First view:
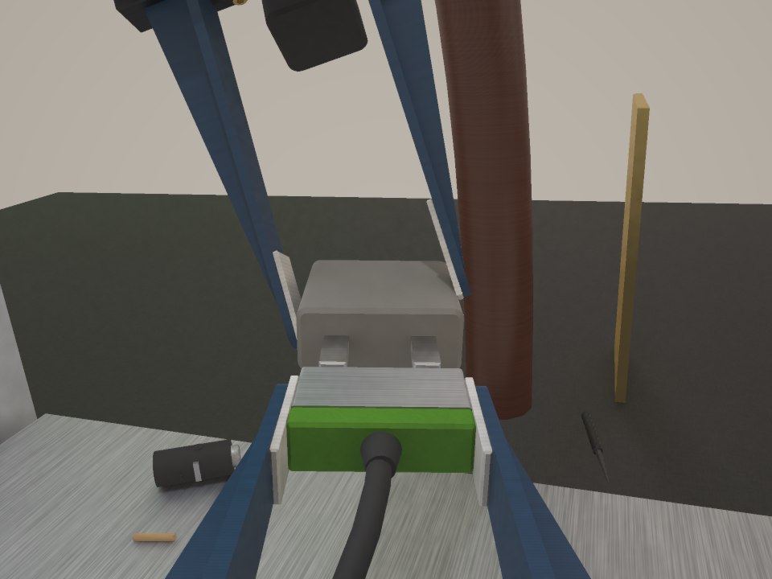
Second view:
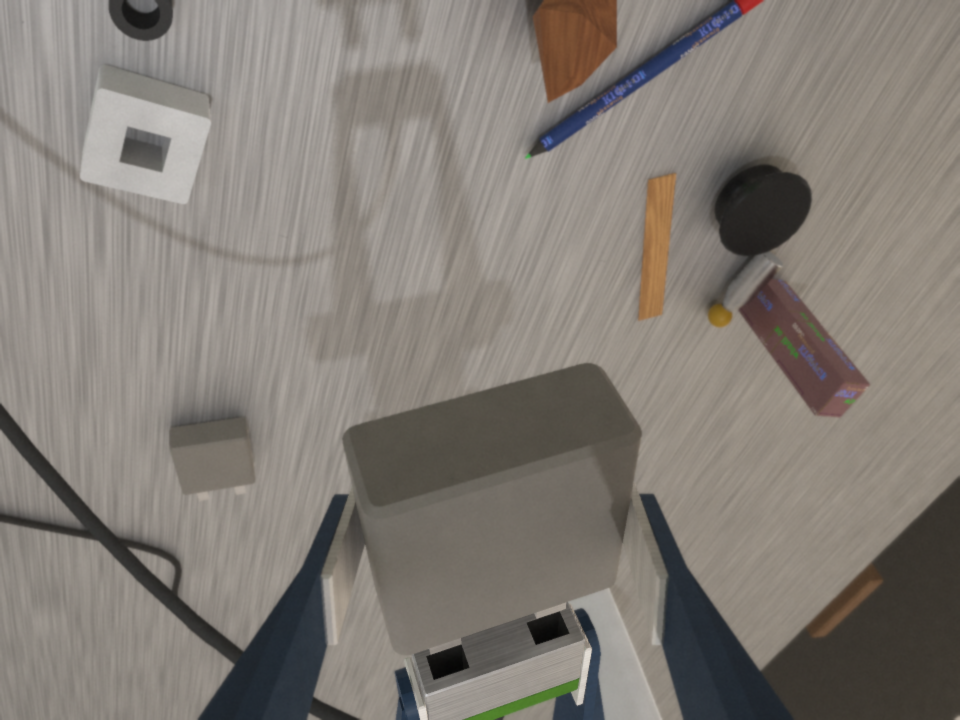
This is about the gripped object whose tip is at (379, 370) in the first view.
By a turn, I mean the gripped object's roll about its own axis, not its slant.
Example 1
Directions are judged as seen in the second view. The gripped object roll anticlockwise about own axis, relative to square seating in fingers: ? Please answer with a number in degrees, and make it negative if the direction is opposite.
19.6
